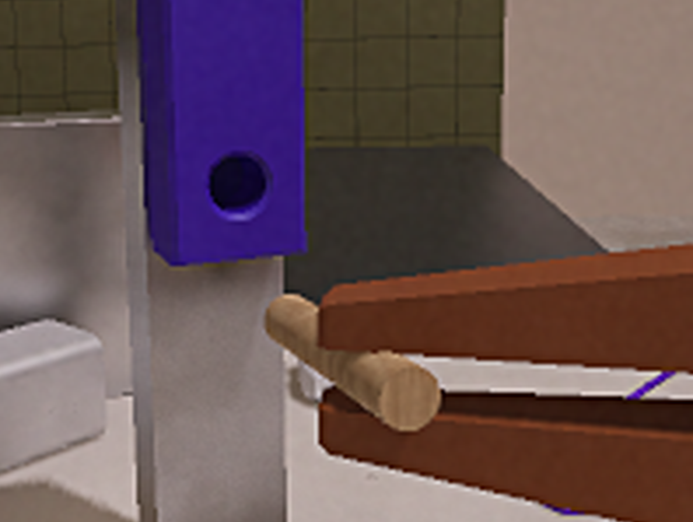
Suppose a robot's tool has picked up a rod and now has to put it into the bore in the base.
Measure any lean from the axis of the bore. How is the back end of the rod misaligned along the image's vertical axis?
Tilted up
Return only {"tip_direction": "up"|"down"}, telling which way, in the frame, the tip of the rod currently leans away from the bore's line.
{"tip_direction": "down"}
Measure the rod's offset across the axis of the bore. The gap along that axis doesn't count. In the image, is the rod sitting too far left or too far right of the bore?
Right
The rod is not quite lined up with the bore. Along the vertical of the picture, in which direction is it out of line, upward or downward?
Downward
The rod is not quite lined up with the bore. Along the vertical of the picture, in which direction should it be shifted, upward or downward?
Upward
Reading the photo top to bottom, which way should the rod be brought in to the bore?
Toward the top
